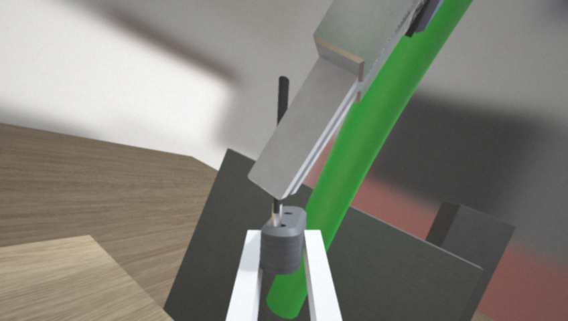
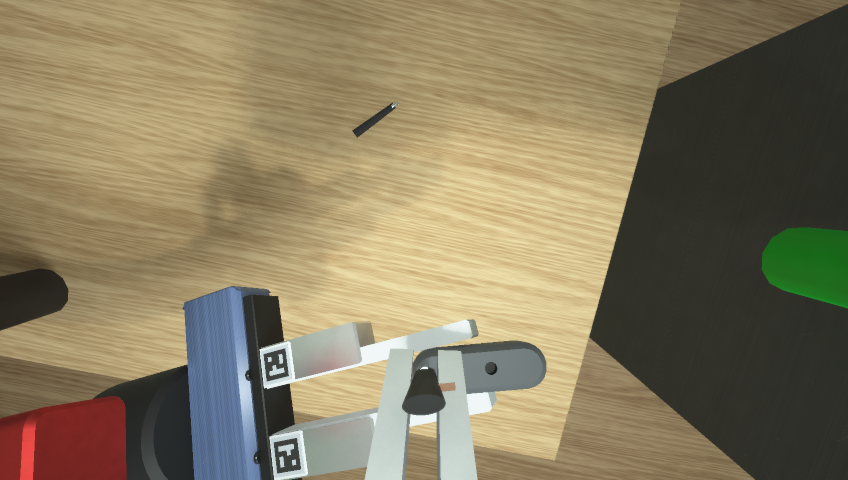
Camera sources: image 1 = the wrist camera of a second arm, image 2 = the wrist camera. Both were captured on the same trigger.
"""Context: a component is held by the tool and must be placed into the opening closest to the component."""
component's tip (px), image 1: (276, 225)
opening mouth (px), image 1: (280, 225)
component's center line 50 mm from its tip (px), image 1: (283, 96)
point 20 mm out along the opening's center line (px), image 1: (283, 174)
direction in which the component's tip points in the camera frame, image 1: [-0.05, 1.00, -0.01]
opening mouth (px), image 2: (430, 373)
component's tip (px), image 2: (424, 370)
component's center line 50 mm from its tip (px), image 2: (424, 398)
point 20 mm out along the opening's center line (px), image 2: (429, 382)
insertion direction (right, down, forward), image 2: [0.03, 0.22, 0.97]
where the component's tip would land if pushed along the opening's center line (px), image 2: (424, 369)
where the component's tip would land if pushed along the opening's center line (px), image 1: (276, 226)

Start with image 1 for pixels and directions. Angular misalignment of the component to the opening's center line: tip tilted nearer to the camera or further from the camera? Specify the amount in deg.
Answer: nearer, 1°

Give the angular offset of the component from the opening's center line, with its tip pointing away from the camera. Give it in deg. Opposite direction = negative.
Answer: -1

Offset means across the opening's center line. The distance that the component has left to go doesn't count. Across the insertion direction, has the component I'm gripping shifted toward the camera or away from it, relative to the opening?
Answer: It has shifted toward the camera.

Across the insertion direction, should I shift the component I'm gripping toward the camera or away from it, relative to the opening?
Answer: I should shift it away from the camera.

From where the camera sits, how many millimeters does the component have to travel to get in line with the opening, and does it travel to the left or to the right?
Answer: 2 mm, to the right

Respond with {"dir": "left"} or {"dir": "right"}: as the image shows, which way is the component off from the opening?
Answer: {"dir": "left"}

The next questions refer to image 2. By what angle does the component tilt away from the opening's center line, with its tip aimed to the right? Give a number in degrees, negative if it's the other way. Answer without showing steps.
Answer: -1

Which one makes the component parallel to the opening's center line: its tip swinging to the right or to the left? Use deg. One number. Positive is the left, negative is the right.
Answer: -1
